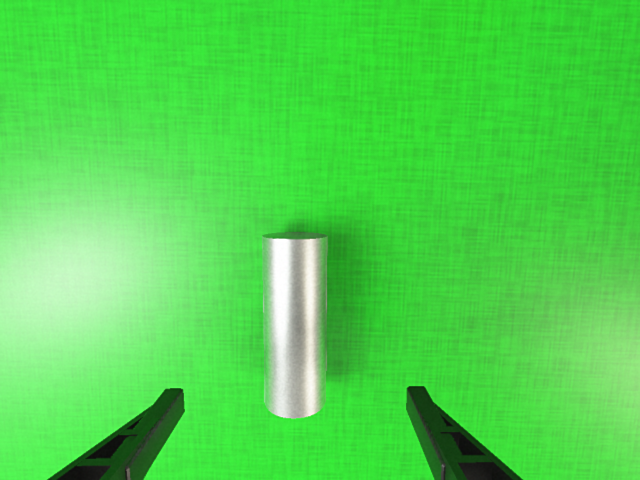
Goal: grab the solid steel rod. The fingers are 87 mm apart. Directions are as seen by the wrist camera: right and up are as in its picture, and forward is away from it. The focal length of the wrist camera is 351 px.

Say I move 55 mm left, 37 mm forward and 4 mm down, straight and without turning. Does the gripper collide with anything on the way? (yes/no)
yes

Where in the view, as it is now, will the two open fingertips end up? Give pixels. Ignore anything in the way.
(102, 375) and (276, 373)

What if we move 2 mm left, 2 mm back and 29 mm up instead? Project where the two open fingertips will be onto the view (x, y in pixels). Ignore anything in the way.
(177, 328) and (402, 326)

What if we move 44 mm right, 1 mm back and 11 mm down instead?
(297, 431) and (520, 429)

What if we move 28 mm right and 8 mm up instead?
(256, 380) and (477, 378)

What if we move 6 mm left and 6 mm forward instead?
(176, 393) and (388, 391)

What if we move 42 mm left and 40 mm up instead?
(79, 299) and (300, 297)
